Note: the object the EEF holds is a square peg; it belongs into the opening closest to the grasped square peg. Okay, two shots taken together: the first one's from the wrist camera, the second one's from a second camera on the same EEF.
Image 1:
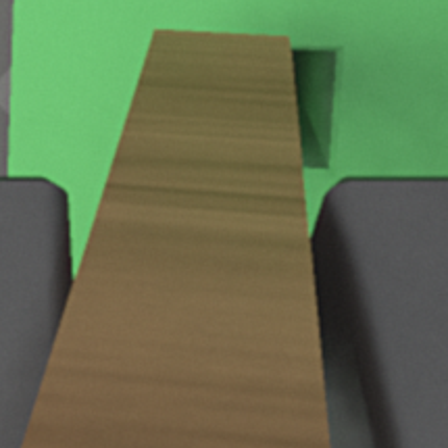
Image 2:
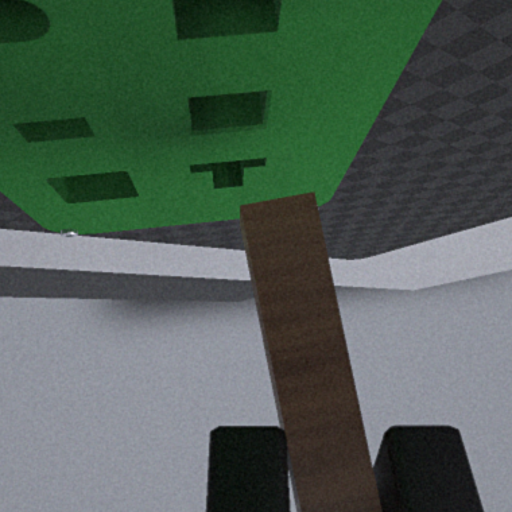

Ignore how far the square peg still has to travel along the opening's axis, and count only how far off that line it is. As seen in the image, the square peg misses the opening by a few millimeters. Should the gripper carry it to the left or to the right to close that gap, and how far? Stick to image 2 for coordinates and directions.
To the left, 6.7 mm

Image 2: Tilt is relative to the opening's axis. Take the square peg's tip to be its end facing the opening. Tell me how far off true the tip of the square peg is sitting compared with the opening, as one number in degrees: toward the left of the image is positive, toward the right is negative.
4.4°

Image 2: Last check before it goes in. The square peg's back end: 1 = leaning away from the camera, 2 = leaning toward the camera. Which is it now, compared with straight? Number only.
1

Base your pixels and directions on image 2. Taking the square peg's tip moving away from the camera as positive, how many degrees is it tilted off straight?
-1.6°

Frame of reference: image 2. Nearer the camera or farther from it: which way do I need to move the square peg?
Nearer the camera.

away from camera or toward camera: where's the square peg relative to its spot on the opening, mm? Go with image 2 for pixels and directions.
away from camera, 6.5 mm

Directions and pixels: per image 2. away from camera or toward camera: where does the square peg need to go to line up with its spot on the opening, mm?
toward camera, 6.5 mm
